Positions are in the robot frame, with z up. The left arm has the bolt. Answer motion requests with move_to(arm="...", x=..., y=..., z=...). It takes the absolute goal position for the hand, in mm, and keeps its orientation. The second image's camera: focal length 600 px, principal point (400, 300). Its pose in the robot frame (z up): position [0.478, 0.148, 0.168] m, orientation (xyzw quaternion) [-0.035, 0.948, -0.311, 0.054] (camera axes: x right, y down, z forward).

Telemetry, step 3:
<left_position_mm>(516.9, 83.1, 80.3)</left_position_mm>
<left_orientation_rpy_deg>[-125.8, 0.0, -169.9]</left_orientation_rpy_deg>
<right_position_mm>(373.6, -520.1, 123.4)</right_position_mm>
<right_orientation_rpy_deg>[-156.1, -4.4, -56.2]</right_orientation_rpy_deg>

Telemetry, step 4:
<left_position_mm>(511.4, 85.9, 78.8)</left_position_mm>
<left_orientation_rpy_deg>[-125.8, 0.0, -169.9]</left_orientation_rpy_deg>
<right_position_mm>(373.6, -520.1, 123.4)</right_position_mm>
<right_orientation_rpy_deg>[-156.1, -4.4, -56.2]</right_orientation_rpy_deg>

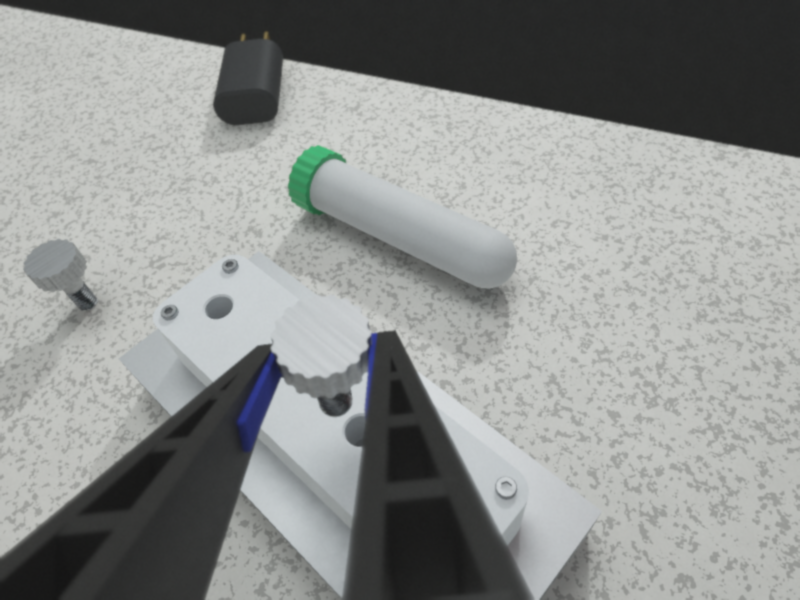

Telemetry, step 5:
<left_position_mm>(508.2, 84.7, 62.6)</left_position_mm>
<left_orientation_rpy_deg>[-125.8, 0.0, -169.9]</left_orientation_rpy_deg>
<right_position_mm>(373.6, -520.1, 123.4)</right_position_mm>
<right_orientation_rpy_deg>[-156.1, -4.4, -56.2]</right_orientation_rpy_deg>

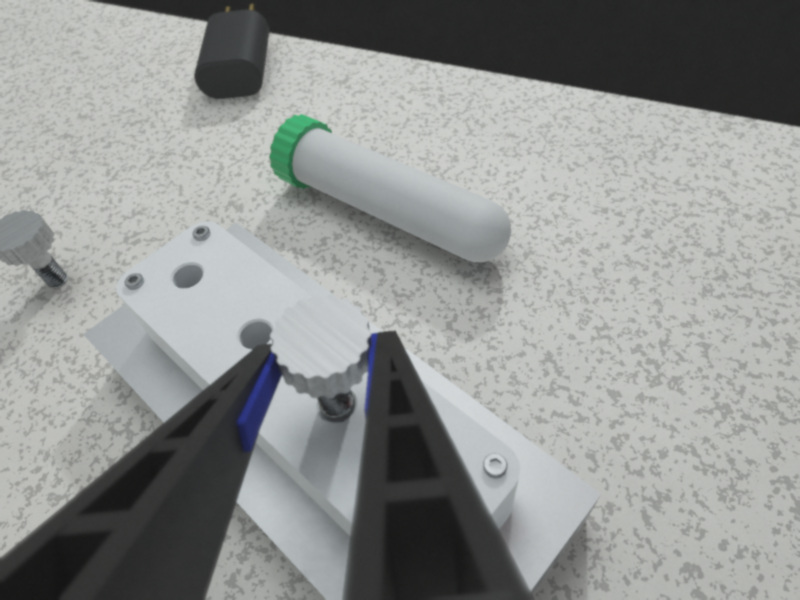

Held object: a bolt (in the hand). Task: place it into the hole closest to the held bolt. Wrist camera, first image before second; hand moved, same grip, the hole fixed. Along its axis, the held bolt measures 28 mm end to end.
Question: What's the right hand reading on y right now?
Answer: -520.1
